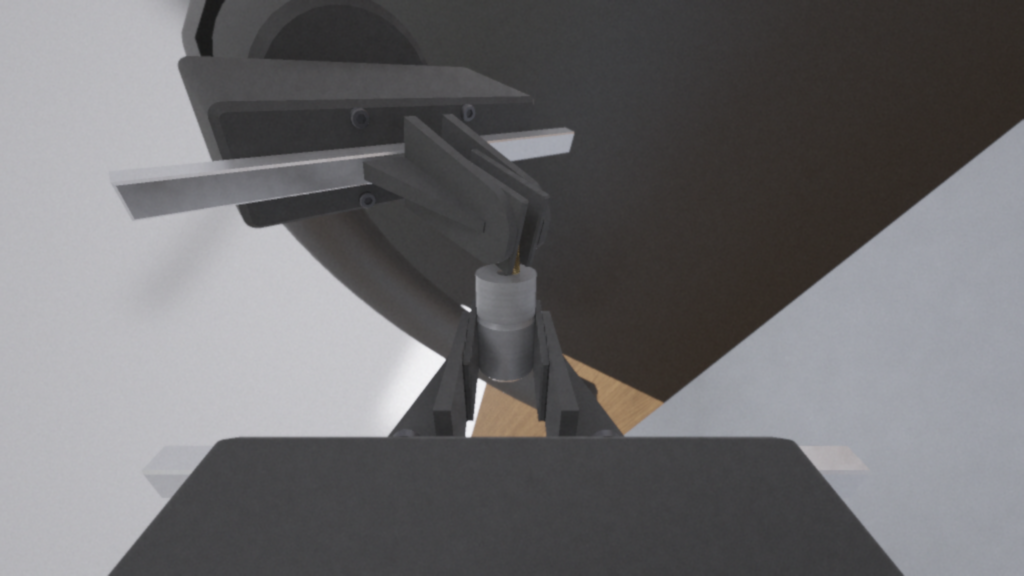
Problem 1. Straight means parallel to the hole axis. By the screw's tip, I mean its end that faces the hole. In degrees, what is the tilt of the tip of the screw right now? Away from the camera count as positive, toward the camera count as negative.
+15°
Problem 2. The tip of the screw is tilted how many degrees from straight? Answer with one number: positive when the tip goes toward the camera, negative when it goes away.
-15°
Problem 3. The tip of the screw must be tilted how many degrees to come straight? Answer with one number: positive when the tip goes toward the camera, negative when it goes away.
+15°
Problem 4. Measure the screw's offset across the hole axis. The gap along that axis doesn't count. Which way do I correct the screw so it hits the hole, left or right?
left
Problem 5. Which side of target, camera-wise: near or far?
Near.
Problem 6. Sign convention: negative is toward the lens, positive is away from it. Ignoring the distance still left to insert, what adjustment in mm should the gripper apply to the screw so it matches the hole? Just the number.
3
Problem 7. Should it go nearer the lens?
No
